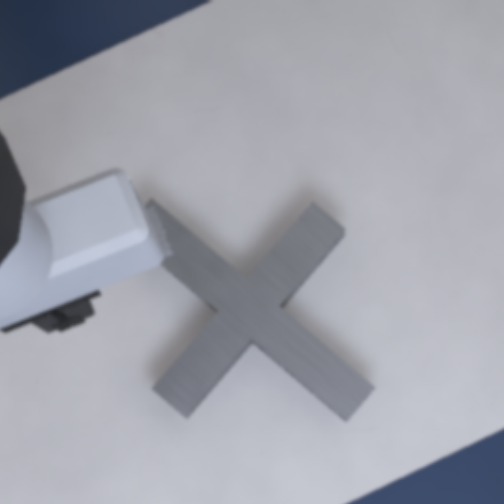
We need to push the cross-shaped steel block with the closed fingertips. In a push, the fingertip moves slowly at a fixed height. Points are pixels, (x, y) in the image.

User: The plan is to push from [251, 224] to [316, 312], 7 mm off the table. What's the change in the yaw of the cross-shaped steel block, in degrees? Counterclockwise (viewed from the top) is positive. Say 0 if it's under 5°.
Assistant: -35
